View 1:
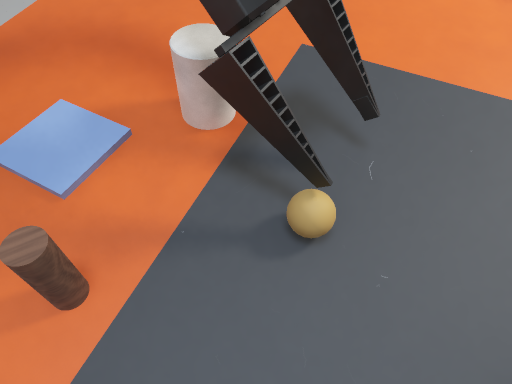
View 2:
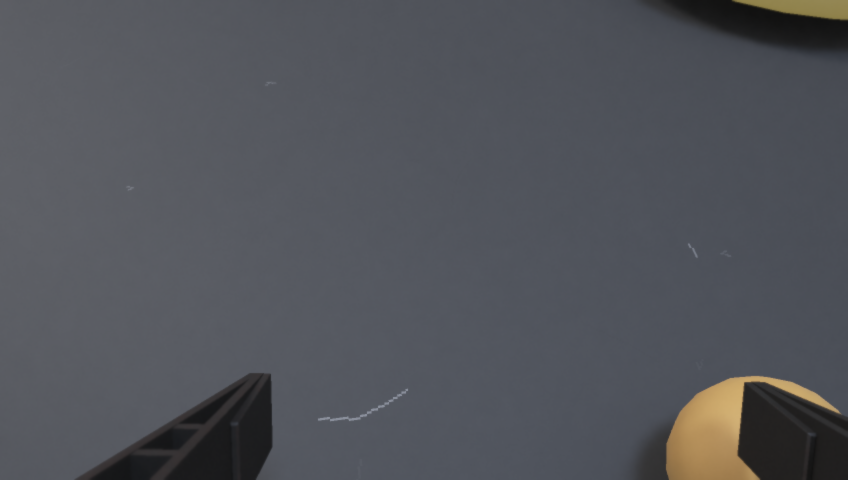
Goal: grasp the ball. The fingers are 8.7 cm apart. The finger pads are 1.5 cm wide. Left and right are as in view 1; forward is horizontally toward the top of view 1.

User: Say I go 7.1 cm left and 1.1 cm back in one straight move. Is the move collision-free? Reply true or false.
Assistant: true
